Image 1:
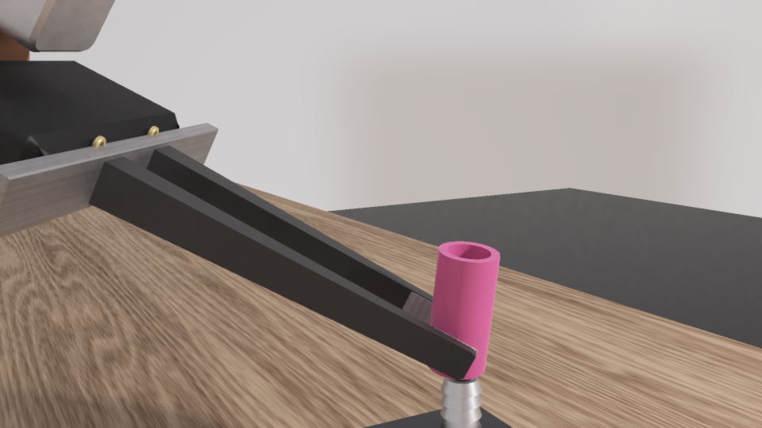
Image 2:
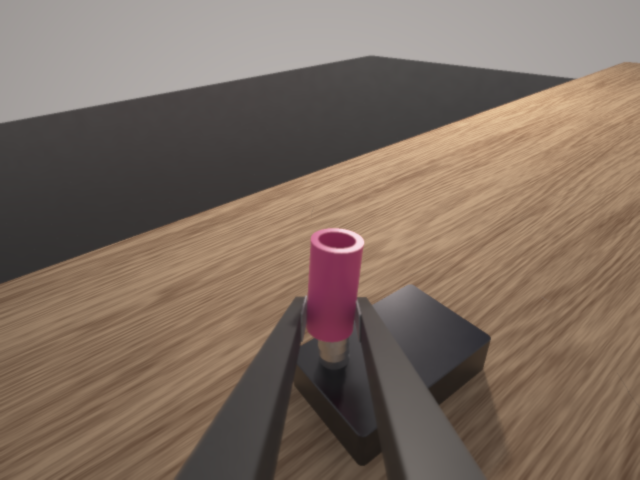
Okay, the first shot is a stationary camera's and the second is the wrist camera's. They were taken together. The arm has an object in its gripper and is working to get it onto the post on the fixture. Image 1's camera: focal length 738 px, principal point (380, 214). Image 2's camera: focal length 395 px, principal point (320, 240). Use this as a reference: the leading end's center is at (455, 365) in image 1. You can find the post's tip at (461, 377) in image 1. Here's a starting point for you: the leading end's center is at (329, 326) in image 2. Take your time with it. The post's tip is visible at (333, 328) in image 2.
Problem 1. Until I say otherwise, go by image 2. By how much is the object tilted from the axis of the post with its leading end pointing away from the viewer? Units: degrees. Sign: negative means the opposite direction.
-6
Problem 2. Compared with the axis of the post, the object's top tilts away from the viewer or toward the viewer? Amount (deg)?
6° away
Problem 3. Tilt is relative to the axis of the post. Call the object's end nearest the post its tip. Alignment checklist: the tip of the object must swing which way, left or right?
right
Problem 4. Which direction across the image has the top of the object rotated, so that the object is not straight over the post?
Right
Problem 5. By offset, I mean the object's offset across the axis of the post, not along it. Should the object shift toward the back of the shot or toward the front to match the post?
Toward the back
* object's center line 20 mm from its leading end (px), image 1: (462, 306)
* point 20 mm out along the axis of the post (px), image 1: (462, 315)
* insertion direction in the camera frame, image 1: [0.00, 0.99, 0.17]
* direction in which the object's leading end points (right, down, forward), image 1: [-0.08, 0.96, 0.29]
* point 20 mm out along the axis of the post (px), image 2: (331, 289)
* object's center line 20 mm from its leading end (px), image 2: (333, 283)
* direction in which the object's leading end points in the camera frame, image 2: [-0.06, 0.89, 0.45]
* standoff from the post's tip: 3.3 mm
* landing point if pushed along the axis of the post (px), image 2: (329, 332)
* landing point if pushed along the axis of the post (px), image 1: (455, 375)
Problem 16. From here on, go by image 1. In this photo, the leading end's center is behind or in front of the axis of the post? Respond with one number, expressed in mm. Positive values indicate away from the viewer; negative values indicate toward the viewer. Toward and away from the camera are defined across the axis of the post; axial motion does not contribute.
1.4
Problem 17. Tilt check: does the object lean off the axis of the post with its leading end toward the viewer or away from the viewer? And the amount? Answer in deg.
6° away
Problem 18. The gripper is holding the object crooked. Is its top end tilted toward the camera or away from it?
toward
